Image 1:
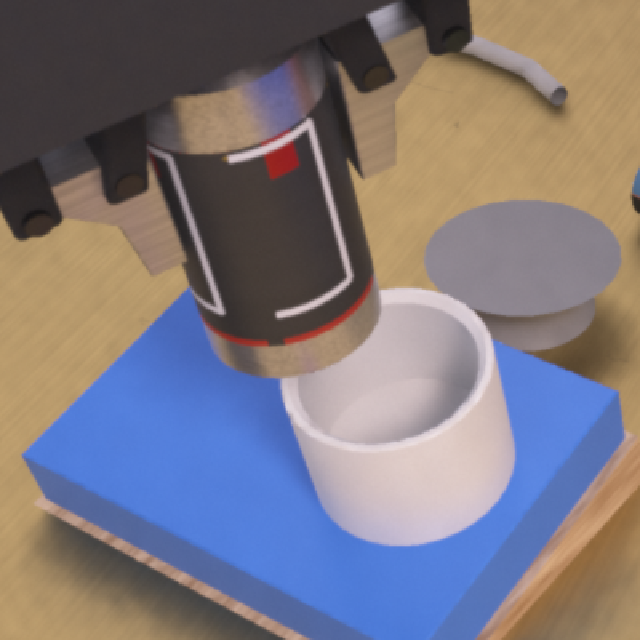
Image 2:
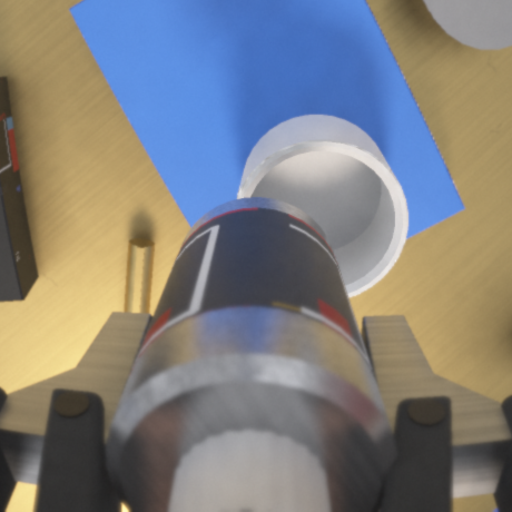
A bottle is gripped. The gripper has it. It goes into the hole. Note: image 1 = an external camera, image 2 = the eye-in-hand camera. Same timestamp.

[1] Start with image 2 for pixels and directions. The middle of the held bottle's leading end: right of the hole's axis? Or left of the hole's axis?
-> left
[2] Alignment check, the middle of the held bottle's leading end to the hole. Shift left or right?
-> right
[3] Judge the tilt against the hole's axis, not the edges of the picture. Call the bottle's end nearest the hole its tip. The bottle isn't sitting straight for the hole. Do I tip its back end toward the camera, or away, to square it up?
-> Away
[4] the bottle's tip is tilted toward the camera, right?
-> no
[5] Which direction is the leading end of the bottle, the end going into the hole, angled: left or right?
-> left
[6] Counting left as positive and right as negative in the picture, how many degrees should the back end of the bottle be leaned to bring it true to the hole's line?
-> 2°
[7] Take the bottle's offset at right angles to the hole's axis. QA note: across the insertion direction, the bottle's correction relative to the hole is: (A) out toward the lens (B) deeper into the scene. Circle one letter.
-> A
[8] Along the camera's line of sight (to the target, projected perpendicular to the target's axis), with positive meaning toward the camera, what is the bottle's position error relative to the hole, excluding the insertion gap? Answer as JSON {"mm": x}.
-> {"mm": -1}
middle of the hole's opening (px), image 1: (386, 365)
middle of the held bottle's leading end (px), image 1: (297, 323)
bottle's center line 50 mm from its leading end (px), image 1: (231, 104)
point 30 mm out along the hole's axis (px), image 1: (356, 259)
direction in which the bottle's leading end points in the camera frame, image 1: [0.11, 0.72, 0.69]
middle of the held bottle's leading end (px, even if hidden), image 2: (256, 270)
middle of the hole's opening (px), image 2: (321, 226)
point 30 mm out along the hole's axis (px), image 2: (328, 281)
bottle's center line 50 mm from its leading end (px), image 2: (252, 408)
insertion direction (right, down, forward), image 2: [0.00, -0.18, 0.98]
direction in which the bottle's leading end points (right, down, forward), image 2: [-0.04, -0.12, 0.99]
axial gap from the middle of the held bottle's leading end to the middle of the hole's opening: 23 mm
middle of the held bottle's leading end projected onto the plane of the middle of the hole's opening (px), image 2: (261, 229)
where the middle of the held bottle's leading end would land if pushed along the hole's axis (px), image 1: (323, 400)
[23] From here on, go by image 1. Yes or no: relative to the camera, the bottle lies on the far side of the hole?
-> No
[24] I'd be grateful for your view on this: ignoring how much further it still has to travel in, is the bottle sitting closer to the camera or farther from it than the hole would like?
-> closer
